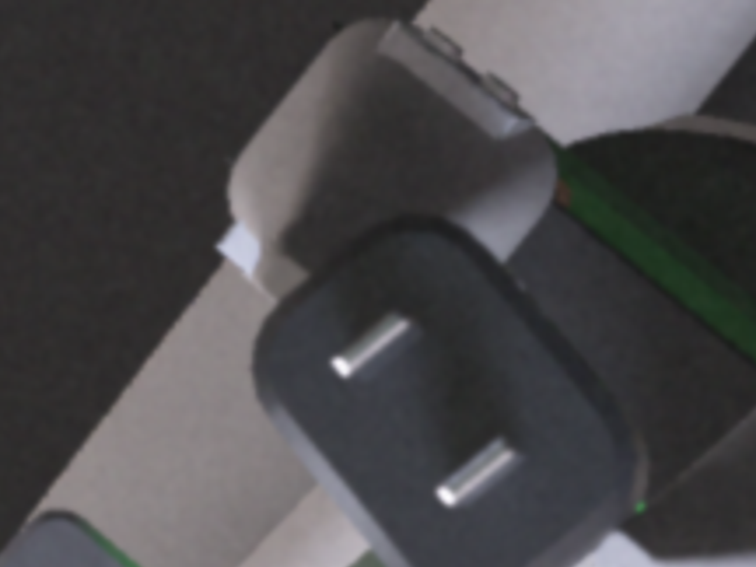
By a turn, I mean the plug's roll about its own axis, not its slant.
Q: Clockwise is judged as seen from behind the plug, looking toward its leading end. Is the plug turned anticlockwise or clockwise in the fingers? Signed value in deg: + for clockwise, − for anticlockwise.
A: -11.4
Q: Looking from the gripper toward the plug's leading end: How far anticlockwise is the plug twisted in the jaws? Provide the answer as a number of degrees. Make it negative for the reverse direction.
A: 11.4
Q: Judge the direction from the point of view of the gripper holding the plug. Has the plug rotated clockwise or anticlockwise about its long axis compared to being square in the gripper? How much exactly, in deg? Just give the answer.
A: anticlockwise, 11.4 degrees
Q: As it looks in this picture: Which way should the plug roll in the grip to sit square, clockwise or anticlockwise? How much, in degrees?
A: anticlockwise, 11.4 degrees
